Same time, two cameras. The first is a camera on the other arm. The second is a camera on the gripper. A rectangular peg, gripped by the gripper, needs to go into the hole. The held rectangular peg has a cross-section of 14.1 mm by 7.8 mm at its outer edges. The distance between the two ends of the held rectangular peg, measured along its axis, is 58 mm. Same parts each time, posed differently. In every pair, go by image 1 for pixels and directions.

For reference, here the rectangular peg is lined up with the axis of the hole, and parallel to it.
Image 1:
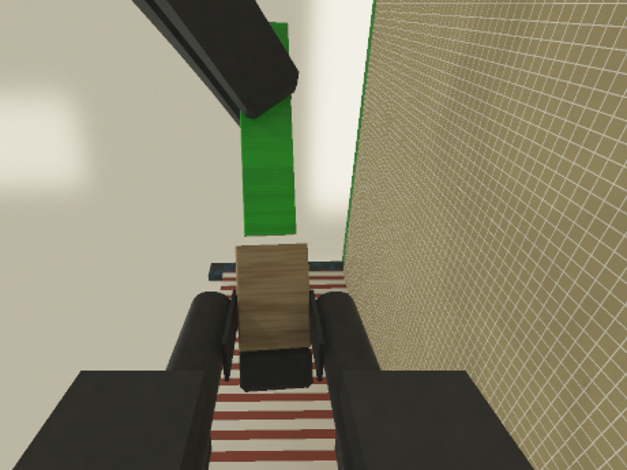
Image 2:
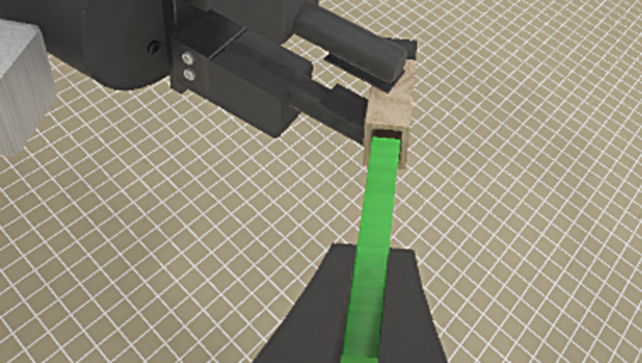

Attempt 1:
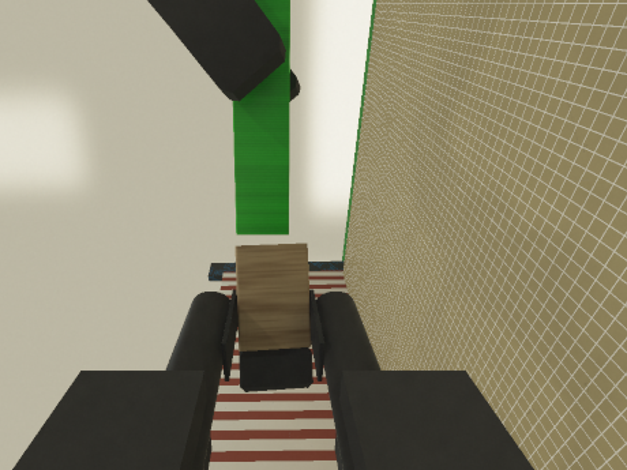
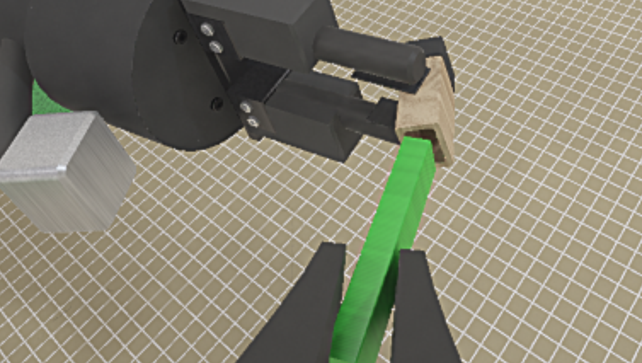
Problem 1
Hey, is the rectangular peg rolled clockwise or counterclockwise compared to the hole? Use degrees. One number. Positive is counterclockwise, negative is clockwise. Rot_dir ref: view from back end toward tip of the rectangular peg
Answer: -8

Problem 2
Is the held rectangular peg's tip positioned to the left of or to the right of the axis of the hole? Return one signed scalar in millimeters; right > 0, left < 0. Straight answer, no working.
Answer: -1.7

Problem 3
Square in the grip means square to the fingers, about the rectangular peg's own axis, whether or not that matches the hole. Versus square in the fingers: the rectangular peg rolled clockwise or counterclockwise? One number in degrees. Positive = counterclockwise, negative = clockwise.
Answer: 12

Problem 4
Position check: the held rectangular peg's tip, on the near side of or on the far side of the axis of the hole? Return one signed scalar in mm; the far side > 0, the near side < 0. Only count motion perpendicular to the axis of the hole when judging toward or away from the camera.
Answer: -0.9

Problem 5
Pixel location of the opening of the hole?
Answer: (270, 244)

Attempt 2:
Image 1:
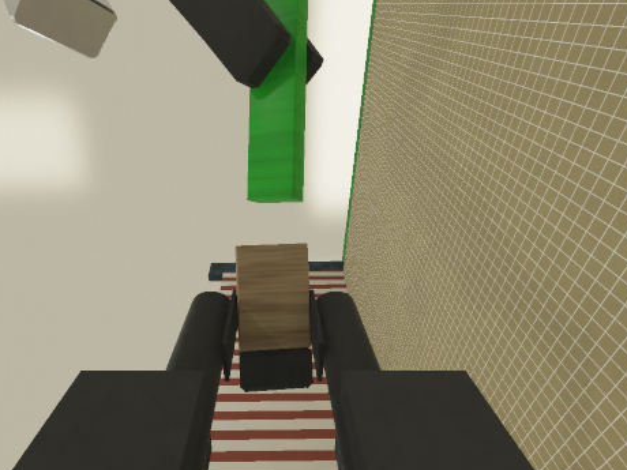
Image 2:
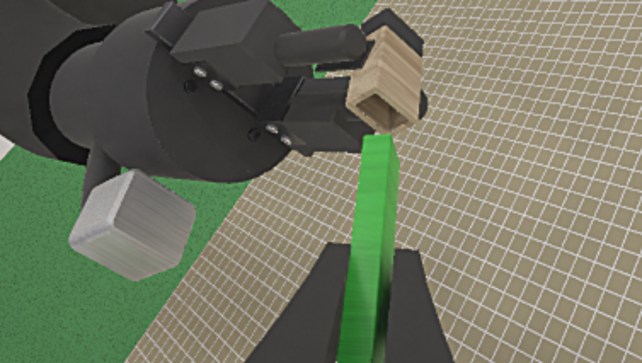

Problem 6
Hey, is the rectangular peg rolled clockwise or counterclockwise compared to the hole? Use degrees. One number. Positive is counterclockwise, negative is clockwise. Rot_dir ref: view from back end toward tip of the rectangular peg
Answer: -31

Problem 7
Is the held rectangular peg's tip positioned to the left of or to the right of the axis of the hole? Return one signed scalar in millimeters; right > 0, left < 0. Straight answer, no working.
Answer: 1.9

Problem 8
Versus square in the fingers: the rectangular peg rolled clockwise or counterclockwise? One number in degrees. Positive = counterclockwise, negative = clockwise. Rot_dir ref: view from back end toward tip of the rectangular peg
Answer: 14

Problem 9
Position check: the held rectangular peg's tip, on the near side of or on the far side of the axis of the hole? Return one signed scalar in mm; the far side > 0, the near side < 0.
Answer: 0.2

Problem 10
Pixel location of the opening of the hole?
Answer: (270, 244)

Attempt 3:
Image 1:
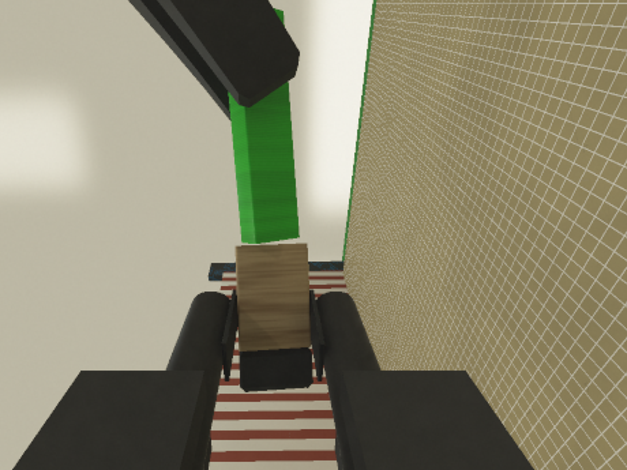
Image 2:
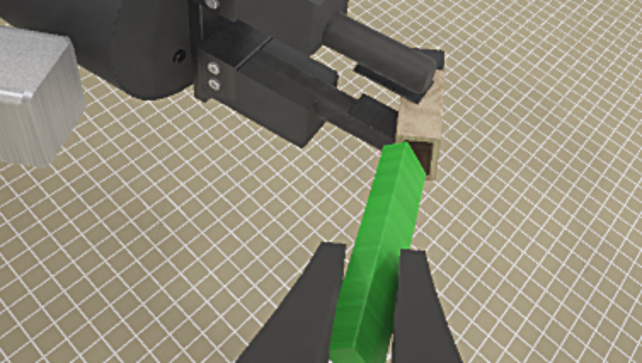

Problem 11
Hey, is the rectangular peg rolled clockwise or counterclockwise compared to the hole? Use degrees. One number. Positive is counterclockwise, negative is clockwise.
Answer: 29

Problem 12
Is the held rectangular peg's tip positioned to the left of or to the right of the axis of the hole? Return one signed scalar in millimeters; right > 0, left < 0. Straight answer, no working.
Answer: 0.3

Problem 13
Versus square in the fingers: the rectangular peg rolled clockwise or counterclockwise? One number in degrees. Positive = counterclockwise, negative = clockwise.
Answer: 29

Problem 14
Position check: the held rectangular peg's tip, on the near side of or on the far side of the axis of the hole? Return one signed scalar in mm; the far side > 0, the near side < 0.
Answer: -3.2

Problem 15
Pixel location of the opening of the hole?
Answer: (270, 244)

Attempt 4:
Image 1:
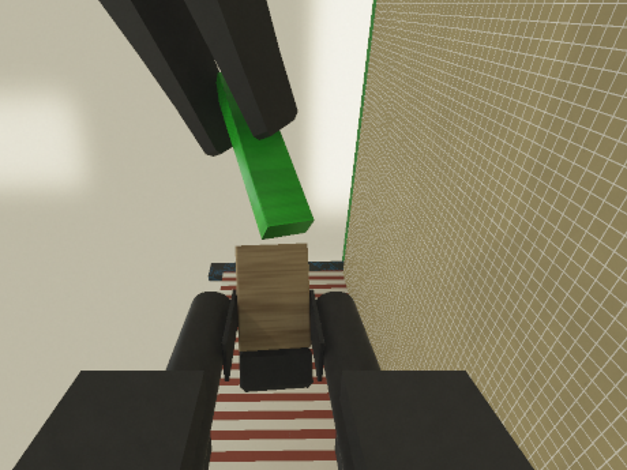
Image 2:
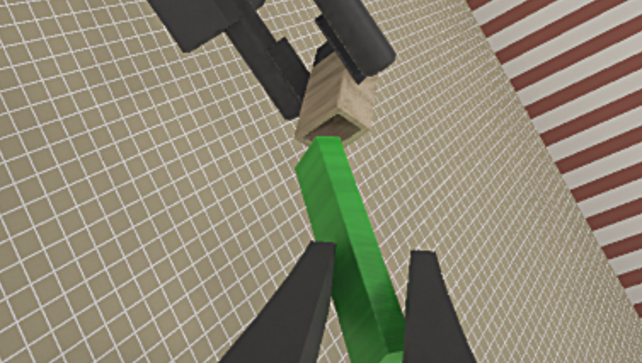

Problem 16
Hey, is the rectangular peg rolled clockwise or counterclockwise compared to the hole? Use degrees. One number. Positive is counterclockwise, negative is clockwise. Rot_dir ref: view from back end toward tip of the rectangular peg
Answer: 14

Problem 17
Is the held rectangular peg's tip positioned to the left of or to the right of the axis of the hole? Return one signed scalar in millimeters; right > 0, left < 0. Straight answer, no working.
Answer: 5.1

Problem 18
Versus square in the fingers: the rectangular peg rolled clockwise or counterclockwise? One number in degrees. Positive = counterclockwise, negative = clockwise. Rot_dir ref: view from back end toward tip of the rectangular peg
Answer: -28

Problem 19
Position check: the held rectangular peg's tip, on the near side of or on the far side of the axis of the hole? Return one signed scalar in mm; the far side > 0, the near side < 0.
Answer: 0.5

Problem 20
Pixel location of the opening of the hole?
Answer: (270, 244)
